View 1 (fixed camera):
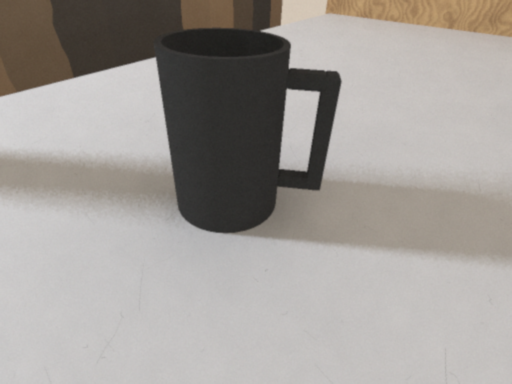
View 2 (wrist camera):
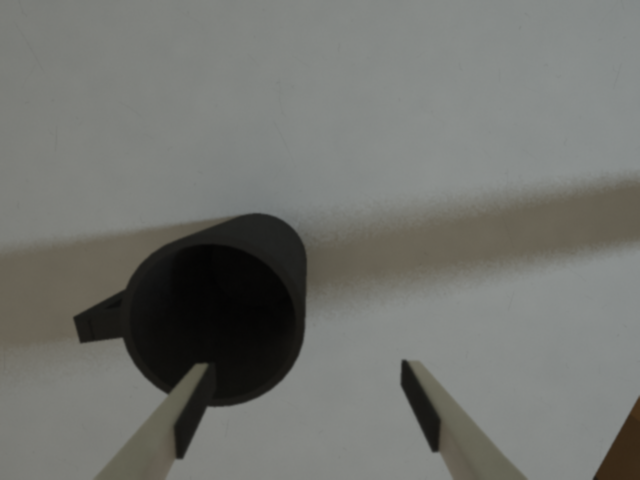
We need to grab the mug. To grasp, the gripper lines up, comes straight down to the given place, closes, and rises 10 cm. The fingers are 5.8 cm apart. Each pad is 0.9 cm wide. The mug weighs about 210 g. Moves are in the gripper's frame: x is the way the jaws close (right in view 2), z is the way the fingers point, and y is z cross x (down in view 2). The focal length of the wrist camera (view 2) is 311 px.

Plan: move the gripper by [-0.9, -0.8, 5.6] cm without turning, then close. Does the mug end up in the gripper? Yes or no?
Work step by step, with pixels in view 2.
Open fingertips: [230, 291] and [350, 290]
Their height above the table: 7.0 cm
Way in: clear.
The fingers overlap it by 3.3 cm from their tips.
Width at the pads: 0.4 cm
Once gripped, the pads press on it head-on.
Weight: about 210 g
Center of mass: [233, 282], 3.9 cm horizontally from the middle of where it's gripped
The pads can hold that.
Answer: Yes

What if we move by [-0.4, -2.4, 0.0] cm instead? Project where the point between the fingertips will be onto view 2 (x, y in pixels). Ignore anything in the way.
[295, 300]

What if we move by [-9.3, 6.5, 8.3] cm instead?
[154, 394]

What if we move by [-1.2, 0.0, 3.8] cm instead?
[280, 322]

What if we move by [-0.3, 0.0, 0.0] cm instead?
[300, 373]

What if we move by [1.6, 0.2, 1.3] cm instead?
[353, 356]

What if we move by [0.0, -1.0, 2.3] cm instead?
[309, 315]

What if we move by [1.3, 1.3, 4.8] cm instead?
[337, 337]
